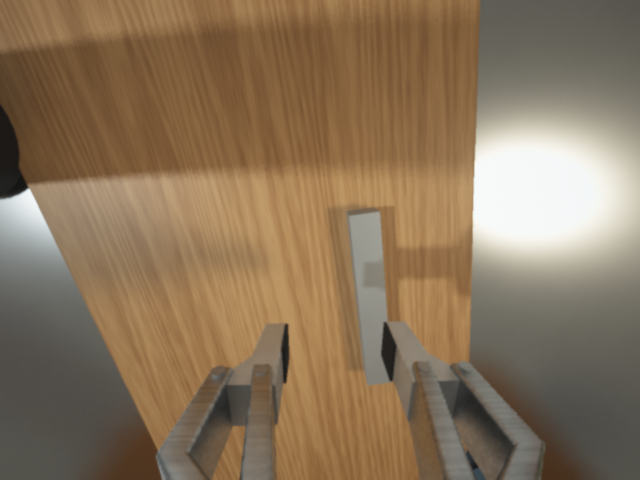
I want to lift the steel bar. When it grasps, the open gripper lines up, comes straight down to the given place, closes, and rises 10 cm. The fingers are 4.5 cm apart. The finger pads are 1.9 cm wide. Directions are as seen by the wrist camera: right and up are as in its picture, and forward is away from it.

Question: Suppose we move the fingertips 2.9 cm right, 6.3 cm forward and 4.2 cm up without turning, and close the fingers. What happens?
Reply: It's held firmly, and lifts cleanly.
